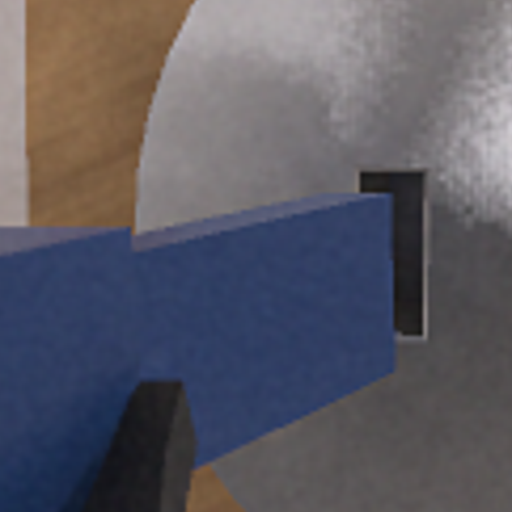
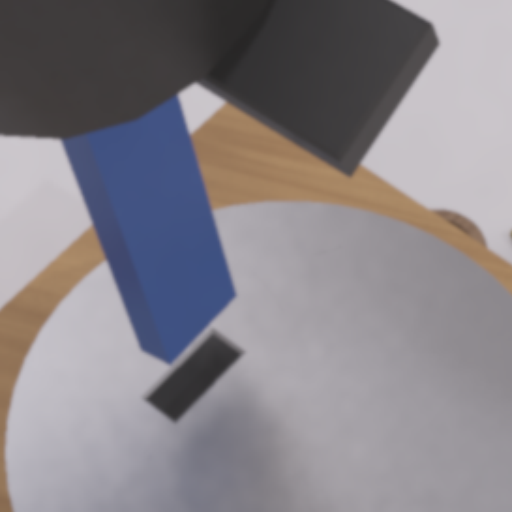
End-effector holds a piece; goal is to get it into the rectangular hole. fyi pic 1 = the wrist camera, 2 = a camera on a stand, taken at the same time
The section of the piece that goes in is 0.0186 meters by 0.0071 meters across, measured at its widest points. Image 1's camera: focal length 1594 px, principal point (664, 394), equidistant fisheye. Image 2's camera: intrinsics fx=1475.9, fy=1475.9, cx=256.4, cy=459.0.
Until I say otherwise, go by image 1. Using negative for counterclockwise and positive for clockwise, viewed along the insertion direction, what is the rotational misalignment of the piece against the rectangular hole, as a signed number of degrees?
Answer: -2°

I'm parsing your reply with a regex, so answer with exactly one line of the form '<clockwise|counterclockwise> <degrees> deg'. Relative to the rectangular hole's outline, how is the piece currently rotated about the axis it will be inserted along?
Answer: counterclockwise 2 deg

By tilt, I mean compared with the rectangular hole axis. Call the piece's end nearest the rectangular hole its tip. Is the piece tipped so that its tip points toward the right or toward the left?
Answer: Its tip points toward the right.
